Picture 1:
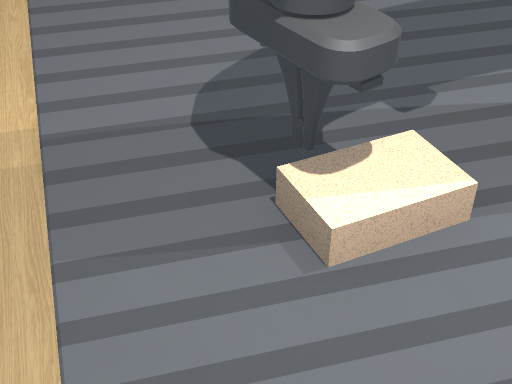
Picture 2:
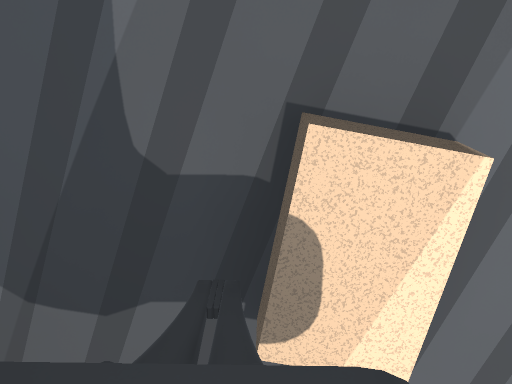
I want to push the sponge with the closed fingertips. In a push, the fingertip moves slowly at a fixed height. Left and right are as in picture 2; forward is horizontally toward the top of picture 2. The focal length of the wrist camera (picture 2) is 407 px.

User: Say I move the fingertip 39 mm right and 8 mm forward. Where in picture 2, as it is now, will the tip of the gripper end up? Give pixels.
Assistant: (315, 269)

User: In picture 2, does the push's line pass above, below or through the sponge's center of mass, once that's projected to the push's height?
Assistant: Through it

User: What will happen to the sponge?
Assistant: It slides along with almost no turn.
